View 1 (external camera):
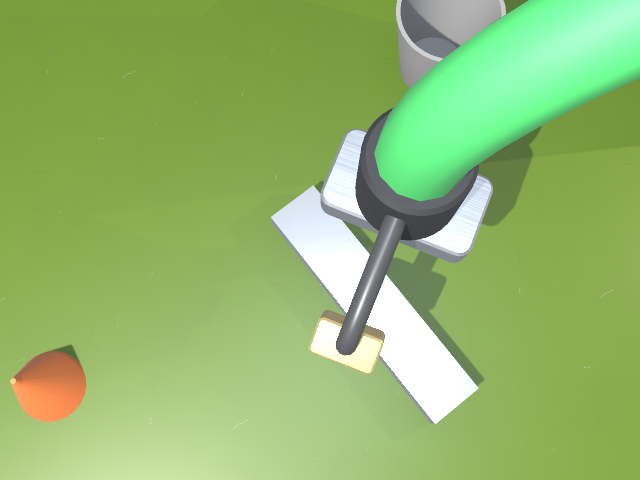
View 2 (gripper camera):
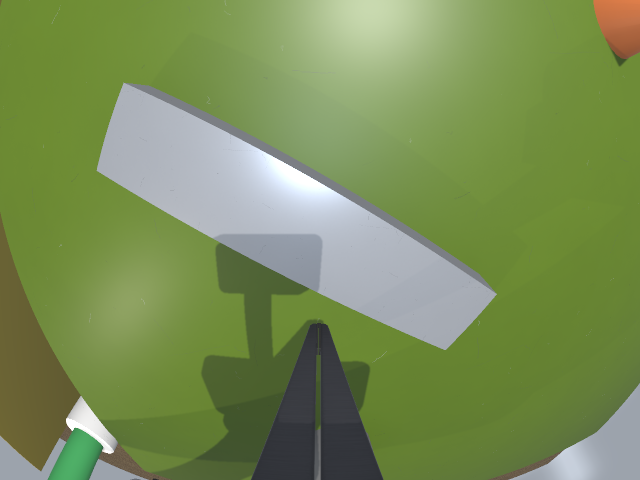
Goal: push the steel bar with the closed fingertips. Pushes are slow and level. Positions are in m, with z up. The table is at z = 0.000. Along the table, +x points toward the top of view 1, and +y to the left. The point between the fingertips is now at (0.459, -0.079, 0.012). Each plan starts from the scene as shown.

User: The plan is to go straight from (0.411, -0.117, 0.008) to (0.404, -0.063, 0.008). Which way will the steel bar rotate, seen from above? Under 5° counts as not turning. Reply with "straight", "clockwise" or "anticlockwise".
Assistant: straight

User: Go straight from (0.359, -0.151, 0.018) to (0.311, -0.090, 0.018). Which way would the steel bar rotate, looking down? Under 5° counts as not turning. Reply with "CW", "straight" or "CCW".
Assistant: CW

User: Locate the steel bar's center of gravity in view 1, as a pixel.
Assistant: (371, 302)

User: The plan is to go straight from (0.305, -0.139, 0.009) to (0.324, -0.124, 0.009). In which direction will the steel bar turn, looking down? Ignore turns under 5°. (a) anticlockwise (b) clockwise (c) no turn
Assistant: c

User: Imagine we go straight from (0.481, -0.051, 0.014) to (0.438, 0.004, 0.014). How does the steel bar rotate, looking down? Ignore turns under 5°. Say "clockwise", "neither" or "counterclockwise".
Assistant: counterclockwise

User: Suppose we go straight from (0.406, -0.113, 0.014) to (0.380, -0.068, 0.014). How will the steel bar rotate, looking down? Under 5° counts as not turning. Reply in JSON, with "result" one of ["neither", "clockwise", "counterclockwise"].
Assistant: {"result": "clockwise"}

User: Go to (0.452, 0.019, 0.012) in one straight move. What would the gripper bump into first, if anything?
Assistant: The steel bar

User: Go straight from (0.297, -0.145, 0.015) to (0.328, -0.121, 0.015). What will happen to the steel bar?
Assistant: It slides along with almost no turn.

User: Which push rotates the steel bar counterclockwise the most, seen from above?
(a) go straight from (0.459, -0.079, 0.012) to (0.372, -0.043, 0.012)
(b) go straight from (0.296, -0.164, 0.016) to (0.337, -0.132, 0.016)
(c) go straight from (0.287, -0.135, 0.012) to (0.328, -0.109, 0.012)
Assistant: (a)
